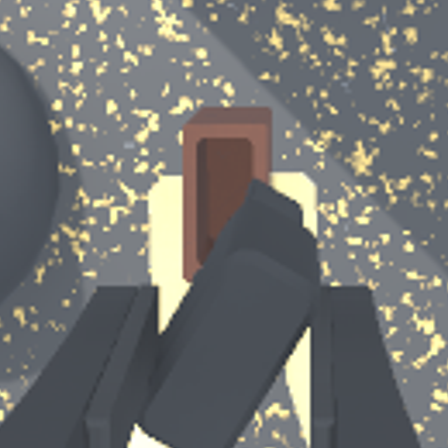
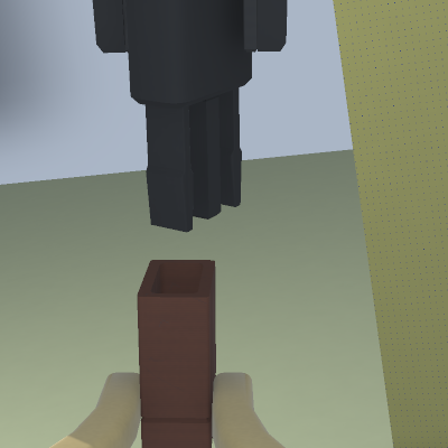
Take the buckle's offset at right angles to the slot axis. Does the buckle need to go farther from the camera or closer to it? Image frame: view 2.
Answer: Farther from the camera, by 3.2 mm.
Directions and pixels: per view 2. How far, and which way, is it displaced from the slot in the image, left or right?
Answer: 3.1 mm right
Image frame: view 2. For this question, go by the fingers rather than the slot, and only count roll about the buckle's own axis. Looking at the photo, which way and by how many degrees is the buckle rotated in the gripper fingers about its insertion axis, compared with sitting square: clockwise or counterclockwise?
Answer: clockwise, 31.0°
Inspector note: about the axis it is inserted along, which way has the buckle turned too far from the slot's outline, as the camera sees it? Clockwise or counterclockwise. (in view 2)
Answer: clockwise
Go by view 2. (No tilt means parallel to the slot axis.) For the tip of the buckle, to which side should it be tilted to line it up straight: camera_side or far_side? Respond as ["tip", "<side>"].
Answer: ["tip", "camera_side"]
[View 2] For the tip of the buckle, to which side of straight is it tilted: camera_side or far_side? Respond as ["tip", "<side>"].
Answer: ["tip", "far_side"]
